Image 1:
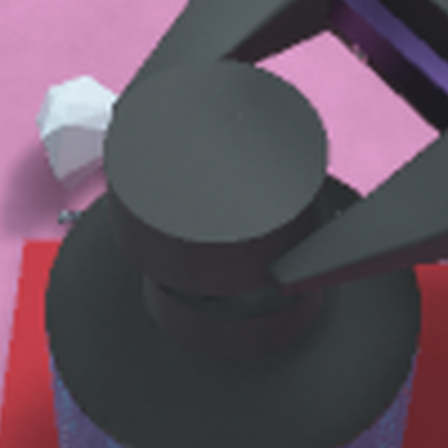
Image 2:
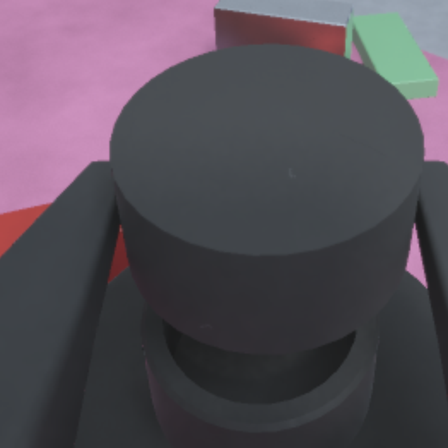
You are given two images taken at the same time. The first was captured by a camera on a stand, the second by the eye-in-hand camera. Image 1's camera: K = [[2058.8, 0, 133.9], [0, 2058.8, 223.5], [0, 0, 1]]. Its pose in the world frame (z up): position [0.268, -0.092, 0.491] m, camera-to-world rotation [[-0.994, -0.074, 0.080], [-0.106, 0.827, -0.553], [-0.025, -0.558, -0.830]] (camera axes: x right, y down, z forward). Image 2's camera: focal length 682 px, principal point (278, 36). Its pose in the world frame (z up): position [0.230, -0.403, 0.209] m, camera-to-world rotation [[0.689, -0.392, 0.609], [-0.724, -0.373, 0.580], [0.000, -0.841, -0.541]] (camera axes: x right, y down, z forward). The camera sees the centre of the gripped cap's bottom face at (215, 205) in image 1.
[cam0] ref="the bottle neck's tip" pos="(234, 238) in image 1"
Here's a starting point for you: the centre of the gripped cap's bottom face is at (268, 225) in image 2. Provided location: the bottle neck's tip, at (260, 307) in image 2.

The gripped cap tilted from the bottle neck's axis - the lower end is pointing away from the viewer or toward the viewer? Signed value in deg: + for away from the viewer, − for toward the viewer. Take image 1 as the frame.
0
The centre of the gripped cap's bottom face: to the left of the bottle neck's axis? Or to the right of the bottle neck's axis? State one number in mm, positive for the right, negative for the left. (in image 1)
-4.4
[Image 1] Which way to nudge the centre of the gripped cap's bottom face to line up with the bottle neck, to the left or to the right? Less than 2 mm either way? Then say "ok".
right
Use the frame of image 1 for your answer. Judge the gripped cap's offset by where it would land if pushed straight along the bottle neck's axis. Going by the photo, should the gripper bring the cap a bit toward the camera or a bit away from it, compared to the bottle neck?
A bit away from the camera, 1.8 mm.
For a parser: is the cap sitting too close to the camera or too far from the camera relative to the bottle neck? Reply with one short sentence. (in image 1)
It is too close to the camera.
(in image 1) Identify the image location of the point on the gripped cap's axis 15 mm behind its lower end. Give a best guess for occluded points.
(215, 165)
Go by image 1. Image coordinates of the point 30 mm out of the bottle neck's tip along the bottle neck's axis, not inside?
(236, 161)
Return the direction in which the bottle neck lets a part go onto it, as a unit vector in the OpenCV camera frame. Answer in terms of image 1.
[0.03, 0.56, 0.83]
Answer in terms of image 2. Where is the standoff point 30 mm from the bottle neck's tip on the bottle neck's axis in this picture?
(257, 184)
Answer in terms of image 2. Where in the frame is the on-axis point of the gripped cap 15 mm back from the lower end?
(267, 159)
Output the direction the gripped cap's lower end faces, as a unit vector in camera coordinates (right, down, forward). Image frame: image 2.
[0.00, 0.84, 0.54]
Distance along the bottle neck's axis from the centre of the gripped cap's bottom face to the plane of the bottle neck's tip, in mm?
15.9 mm
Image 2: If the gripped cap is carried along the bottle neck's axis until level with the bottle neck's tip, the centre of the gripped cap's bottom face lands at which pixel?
(269, 285)
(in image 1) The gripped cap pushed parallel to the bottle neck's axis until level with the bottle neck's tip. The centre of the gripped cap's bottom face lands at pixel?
(214, 245)
